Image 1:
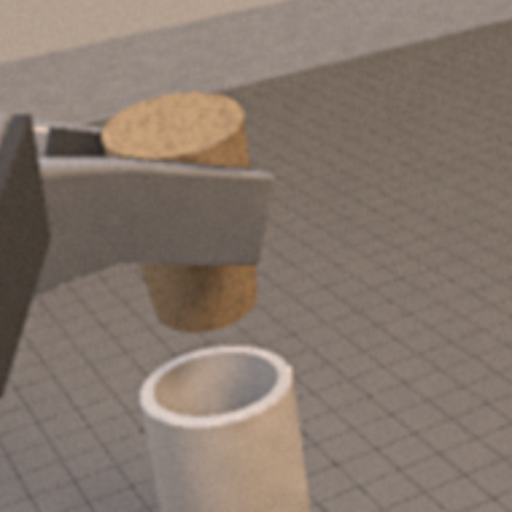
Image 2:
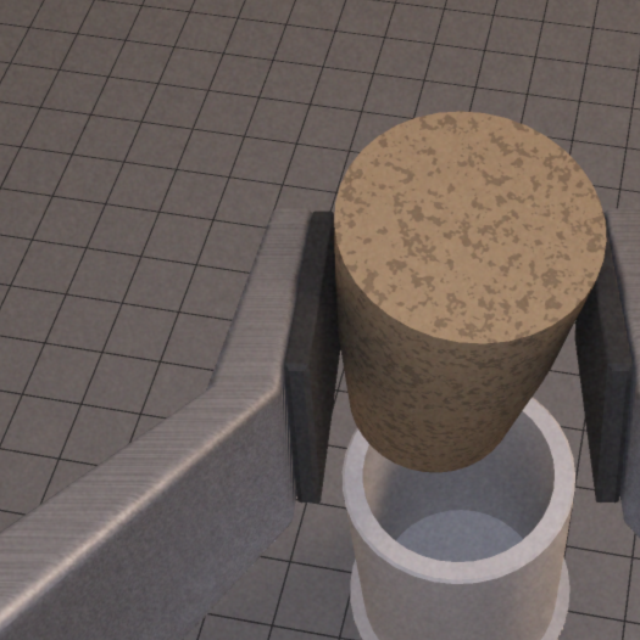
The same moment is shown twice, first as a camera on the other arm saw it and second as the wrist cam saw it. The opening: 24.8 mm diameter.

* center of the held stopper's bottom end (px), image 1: [206, 301]
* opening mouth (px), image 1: [215, 382]
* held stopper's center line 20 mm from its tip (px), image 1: [189, 213]
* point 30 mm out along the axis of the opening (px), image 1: [193, 242]
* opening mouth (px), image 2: [458, 472]
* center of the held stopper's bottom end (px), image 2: [432, 394]
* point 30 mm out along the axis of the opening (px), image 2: [457, 348]
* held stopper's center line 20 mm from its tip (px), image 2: [450, 315]
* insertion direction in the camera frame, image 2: [0.00, 0.55, 0.84]
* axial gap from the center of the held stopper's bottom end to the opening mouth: 15.8 mm
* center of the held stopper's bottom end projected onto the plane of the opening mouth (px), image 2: [435, 454]
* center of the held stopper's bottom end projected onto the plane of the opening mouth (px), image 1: [217, 372]
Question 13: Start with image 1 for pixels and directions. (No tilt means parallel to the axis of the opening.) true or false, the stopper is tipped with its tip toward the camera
false
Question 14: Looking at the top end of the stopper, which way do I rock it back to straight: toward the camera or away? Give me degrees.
Away from the camera, 8°
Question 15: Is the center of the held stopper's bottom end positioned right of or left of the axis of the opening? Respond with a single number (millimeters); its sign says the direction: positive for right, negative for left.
0.6
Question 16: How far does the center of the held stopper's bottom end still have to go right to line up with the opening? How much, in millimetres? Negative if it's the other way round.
-0.6
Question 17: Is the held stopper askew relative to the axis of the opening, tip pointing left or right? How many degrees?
1 deg right
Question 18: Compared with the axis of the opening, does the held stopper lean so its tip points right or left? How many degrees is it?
1 deg right
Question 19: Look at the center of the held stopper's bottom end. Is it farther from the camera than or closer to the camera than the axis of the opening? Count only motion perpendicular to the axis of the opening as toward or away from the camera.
farther
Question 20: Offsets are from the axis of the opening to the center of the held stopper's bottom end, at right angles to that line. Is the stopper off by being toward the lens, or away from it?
Away from the lens, 3.9 mm.
